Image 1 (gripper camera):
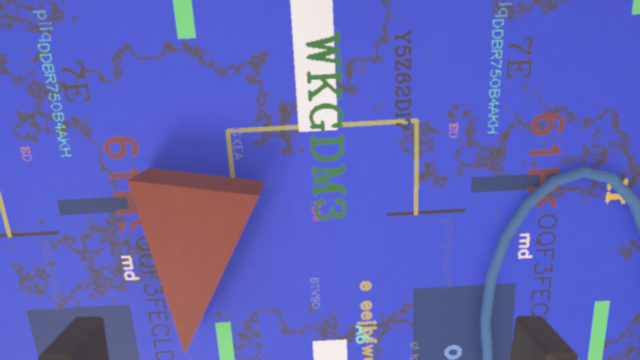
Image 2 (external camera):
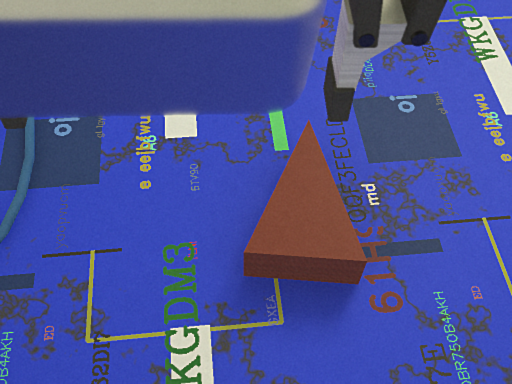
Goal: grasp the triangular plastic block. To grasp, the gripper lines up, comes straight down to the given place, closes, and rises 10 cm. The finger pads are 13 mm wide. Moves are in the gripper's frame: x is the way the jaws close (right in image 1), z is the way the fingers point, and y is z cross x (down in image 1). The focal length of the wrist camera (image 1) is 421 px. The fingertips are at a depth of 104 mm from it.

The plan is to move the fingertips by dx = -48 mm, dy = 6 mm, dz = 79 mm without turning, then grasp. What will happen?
It's held firmly, and lifts cleanly.

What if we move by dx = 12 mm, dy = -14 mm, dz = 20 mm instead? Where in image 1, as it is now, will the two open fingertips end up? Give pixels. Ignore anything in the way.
(180, 256) and (527, 257)

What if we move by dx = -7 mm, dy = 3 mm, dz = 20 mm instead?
(118, 310) and (455, 309)

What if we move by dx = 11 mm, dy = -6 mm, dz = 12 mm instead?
(165, 298) and (532, 298)

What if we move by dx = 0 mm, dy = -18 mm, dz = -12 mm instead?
(69, 305) and (548, 305)
